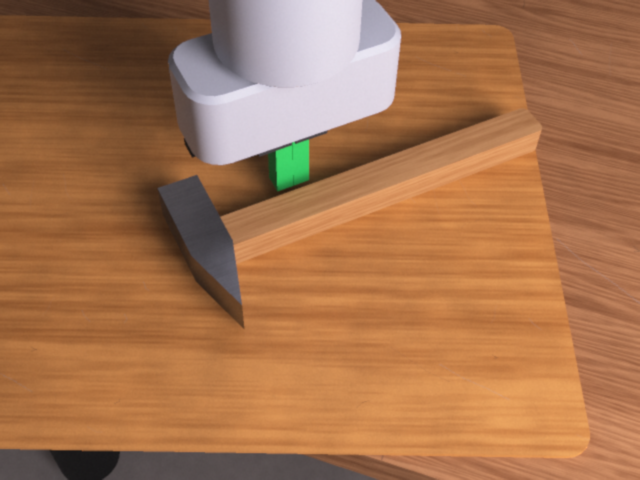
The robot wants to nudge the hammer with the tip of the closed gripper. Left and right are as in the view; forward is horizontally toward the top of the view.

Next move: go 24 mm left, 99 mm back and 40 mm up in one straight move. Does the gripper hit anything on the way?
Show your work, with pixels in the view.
Path of the gripper's tip: [289, 180] to [235, 276]
Height above the table: 5 mm to 44 mm
After 19 mm, a finger hits the hammer at [300, 188].
Answer: Yes.
